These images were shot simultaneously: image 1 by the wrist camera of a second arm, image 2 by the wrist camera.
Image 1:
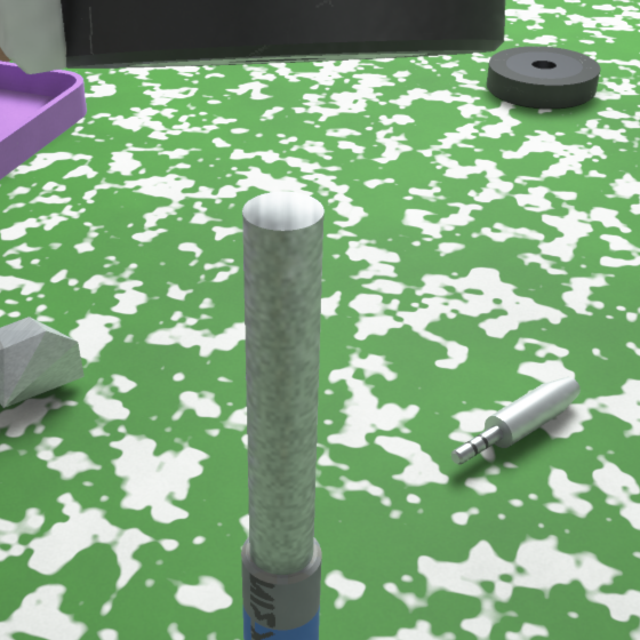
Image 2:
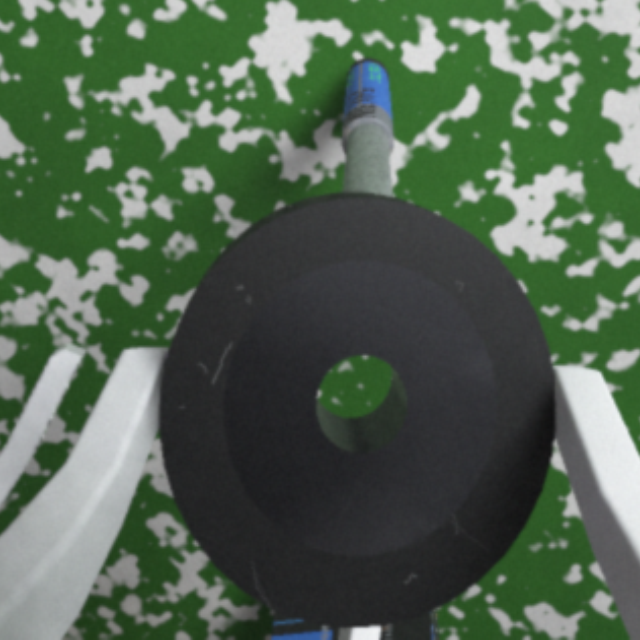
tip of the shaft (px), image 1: [283, 210]
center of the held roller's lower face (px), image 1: [277, 60]
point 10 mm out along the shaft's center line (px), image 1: [283, 122]
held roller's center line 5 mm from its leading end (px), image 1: [276, 4]
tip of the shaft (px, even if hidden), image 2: [367, 276]
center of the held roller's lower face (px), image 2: [351, 374]
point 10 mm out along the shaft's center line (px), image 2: [367, 318]
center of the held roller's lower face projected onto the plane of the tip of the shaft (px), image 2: [354, 291]
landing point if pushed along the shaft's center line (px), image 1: [277, 223]
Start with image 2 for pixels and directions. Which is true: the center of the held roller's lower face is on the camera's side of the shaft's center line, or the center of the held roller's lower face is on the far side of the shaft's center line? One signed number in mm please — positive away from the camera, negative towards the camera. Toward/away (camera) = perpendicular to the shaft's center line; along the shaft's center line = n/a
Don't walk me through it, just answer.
2.4
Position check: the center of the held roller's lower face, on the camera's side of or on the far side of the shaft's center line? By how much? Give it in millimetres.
far side, 2.4 mm
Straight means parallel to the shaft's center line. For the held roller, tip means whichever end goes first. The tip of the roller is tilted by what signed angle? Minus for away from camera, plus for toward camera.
-20°
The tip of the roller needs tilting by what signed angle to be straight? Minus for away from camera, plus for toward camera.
+20°
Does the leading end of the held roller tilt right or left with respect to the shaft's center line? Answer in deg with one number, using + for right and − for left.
-7
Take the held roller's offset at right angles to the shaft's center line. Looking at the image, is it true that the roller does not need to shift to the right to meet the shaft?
No
